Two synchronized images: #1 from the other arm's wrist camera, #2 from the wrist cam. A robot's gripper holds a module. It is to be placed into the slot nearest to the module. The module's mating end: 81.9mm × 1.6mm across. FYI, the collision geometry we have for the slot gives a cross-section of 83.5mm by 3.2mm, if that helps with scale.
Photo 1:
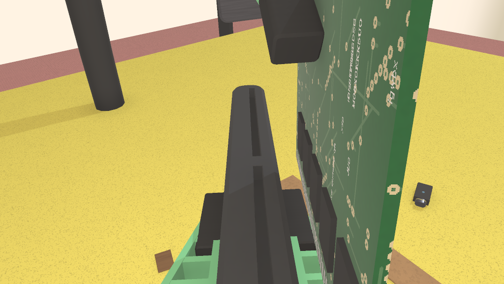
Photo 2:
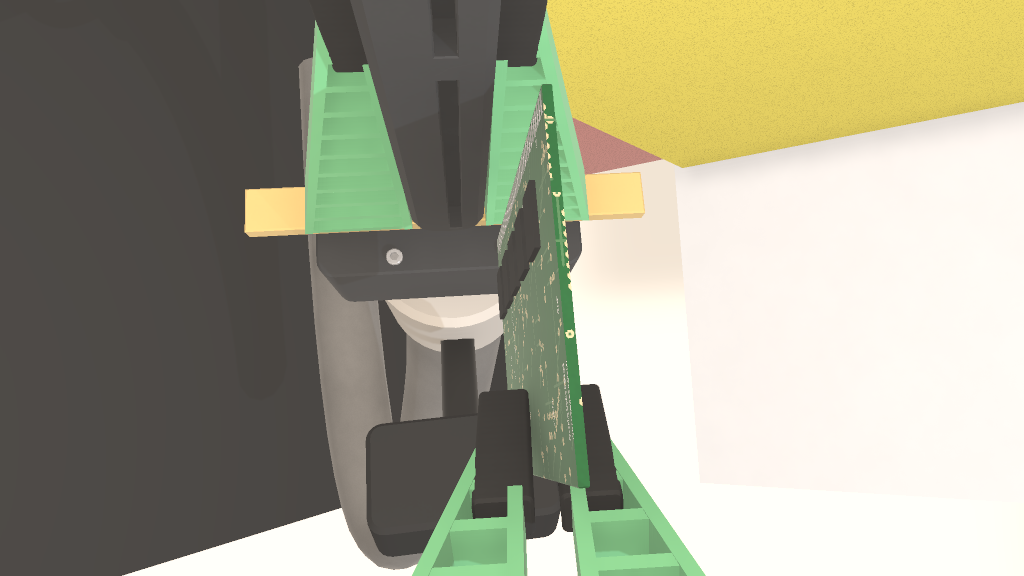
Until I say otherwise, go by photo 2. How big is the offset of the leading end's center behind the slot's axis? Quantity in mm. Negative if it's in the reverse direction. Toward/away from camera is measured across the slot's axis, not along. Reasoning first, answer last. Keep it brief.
Photo 2: leading end at x=516, y=183, slot at x=452, y=175
Photo 1: leading end at x=315, y=231, slot at x=263, y=251
Let g be the gap along the axis, d the offset away from photo 2's camera, and s the offset to the right in photo 2
s ≈ 13.0 mm
In photo 2 it looks 2.3 mm out along the axis: 0.94 g + 0.33 d - 0.02 s = 2.3
In photo 1 it looks 4.4 mm out along the axis: 0.72 g - 0.69 d + 0.05 s = 4.4
Solving: g = 3.4 mm, d = -1.9 mm
Final answer: -1.9

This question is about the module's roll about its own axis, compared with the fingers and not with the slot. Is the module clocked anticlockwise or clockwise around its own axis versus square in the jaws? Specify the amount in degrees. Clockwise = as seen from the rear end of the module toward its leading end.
8 degrees clockwise

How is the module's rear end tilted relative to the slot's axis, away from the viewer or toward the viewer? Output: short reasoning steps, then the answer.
If it were straight, the module would be seen about 72° from end-on
It's seen about 69° from end-on
Its rear end leans 72 - 69 = 3° toward the viewer, so its leading end points away from the viewer
Final answer: Toward

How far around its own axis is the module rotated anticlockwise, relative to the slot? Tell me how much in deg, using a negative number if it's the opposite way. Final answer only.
-2

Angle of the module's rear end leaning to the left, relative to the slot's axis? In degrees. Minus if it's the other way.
0
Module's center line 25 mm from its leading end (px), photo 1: x=319, y=138
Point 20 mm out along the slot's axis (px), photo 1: x=261, y=182
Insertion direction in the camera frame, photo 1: [0.04, 0.90, 0.44]
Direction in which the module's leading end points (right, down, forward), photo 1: [0.04, 0.91, 0.41]
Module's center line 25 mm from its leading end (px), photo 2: x=526, y=303
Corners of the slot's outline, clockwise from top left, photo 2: x=436, y=82, x=458, y=82, x=462, y=227, x=450, y=228
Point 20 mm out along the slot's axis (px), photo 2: x=458, y=269
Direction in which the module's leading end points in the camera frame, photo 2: [-0.07, -0.97, 0.21]
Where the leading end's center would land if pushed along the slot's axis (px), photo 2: x=515, y=168
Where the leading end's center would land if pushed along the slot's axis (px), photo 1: x=314, y=241

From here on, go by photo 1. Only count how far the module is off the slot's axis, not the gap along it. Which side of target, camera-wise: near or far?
Far.

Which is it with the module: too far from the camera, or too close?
Too far from the camera, 4.2 mm.
